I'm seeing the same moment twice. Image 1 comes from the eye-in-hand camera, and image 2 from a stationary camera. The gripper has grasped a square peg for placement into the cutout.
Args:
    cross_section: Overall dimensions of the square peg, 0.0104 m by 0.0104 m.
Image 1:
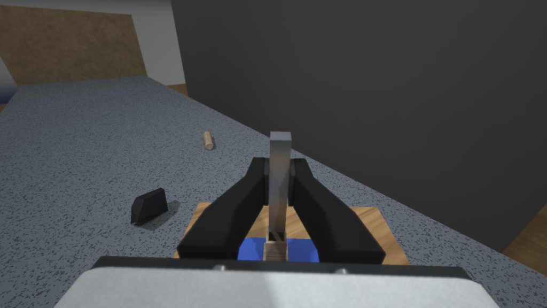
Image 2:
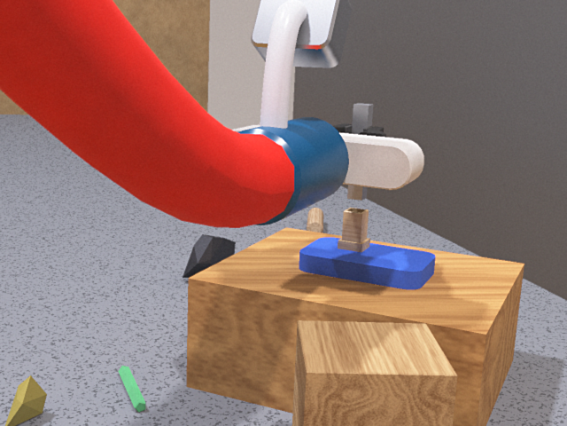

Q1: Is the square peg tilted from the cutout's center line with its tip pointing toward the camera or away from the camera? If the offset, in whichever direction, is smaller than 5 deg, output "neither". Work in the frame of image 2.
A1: neither
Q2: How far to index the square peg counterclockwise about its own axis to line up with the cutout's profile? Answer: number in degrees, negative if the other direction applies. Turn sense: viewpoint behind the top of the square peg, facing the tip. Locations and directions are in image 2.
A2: 0
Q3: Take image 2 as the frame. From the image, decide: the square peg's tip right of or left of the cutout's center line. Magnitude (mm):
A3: 0 mm
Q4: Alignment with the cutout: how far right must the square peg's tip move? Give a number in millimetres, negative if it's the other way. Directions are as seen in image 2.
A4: 0
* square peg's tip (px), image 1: (276, 225)
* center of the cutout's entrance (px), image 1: (276, 234)
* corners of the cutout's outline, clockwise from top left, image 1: (268, 227), (284, 228), (284, 241), (268, 240)
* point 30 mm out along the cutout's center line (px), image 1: (277, 200)
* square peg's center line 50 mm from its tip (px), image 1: (279, 159)
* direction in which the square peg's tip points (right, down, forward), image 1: [-0.02, 0.87, 0.49]
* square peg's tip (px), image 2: (356, 198)
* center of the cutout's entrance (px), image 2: (356, 210)
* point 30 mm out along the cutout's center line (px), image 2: (359, 166)
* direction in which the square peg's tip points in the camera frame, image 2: [-0.05, 0.97, 0.22]
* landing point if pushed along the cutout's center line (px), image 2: (356, 210)
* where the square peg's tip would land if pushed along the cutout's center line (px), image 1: (276, 234)
